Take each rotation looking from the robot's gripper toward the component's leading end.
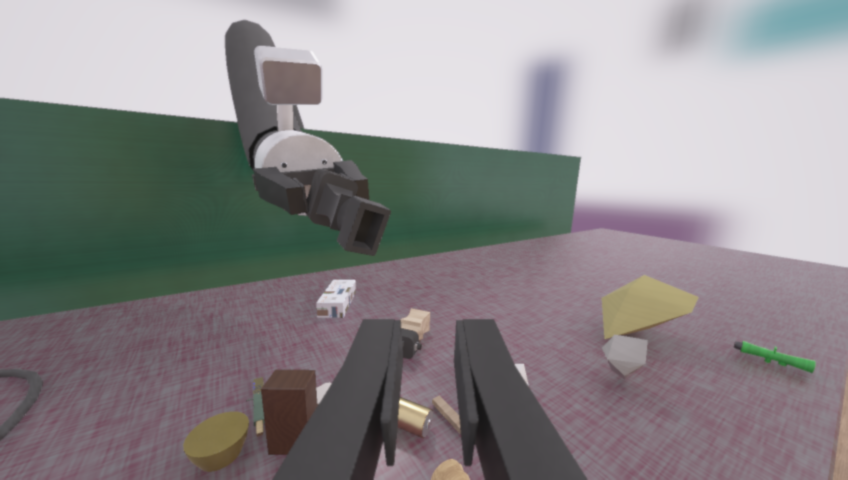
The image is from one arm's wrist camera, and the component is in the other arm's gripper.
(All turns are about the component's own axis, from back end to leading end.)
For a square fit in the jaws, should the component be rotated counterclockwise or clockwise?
Clockwise

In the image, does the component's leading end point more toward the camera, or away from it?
Toward
